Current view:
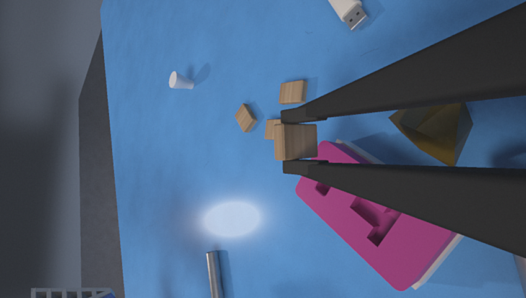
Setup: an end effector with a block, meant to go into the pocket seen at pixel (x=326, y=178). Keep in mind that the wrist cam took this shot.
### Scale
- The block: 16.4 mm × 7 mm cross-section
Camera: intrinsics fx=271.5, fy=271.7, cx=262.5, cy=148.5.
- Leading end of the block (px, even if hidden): [313, 140]
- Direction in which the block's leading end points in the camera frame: [0.79, -0.05, 0.61]
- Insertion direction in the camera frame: [0.73, 0.10, 0.68]
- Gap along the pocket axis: 17.6 mm
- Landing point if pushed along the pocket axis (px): [332, 144]
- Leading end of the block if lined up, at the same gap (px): [306, 178]
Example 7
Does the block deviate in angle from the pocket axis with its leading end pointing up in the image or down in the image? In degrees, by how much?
9 deg up
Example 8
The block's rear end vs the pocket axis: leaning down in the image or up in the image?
Down
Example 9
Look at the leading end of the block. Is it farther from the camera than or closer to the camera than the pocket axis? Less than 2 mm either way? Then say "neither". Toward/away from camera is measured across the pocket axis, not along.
neither
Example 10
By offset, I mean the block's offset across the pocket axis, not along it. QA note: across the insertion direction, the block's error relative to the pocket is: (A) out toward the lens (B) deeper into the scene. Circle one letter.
A
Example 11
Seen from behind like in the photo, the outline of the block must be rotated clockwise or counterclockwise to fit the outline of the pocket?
clockwise
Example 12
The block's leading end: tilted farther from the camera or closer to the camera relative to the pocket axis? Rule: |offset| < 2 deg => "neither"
Closer
